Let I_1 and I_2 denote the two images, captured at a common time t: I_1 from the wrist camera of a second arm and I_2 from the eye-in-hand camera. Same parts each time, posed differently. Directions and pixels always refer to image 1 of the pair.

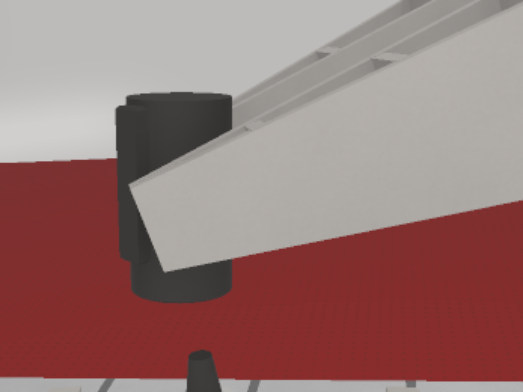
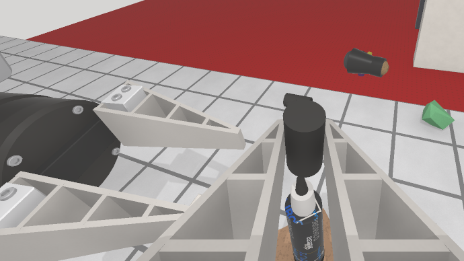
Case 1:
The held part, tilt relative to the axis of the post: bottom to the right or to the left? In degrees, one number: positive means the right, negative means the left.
-5.2
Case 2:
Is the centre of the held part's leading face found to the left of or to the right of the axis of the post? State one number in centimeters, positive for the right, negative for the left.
-0.20
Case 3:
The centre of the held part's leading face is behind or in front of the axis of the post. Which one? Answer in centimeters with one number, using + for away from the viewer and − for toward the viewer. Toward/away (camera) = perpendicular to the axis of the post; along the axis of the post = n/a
0.26
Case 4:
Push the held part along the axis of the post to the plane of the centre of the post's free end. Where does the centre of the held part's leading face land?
[188, 350]
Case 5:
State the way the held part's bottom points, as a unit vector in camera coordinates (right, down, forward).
[0.00, 0.97, 0.22]
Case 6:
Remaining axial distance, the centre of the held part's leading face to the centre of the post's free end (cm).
1.20 cm

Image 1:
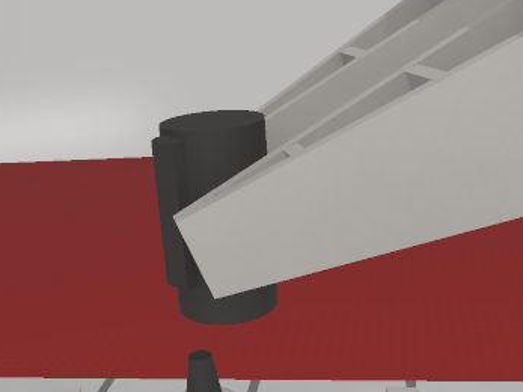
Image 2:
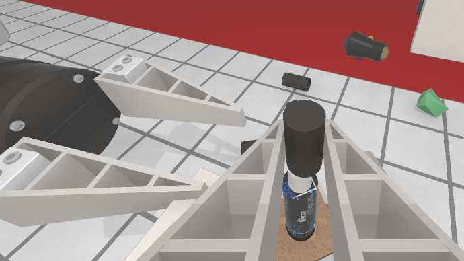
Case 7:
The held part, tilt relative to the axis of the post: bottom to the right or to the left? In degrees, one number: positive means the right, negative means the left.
0.0
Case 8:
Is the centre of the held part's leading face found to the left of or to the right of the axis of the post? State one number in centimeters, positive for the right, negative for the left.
0.59
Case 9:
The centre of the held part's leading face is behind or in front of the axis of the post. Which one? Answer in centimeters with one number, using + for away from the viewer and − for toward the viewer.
0.35
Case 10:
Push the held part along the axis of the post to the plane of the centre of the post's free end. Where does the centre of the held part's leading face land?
[232, 343]
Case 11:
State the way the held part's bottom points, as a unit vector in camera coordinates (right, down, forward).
[0.08, 0.95, 0.30]
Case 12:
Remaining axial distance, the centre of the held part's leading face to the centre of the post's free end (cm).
0.76 cm

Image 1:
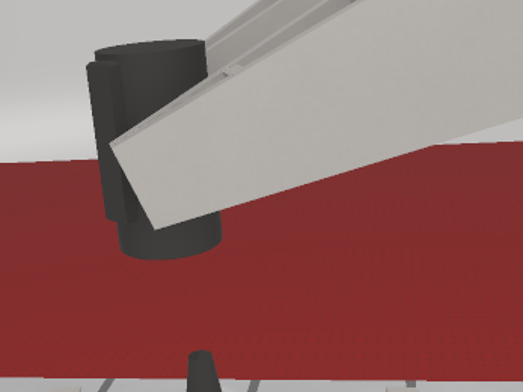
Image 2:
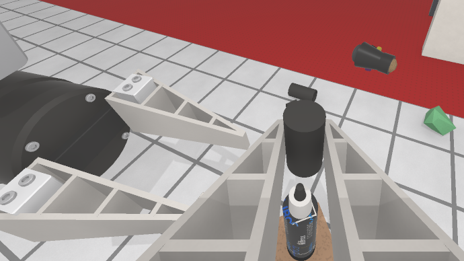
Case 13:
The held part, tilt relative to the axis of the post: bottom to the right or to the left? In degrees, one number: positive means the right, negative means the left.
0.0
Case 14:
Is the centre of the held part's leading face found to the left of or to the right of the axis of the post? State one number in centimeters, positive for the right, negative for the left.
-0.29
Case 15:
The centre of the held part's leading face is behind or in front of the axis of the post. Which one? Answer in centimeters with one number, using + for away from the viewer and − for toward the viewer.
0.21
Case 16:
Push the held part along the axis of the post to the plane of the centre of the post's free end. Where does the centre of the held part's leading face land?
[183, 352]
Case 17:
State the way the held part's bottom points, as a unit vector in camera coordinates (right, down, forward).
[0.08, 0.95, 0.30]
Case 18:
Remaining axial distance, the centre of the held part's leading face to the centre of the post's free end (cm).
2.07 cm
